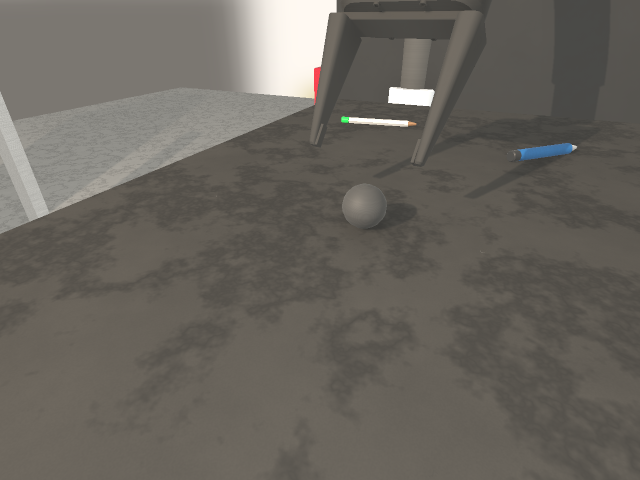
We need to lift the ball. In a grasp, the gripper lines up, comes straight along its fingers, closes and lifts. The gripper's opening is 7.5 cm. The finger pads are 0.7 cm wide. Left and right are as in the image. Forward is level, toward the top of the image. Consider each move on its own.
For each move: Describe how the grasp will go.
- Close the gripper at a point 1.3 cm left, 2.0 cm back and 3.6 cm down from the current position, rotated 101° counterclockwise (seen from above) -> A finger catches its edge, and pushes it aside.
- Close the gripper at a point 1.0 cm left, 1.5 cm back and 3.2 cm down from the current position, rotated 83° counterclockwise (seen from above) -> It slips out as the fingers close.
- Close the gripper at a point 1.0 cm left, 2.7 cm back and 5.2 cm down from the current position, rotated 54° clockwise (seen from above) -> A finger hits the table on the way in.
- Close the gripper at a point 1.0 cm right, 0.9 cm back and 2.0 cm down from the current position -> The fingers miss it, and close on air.
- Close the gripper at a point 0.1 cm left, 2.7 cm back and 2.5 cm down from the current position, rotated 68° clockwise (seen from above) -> It's held firmly, and lifts cleanly.
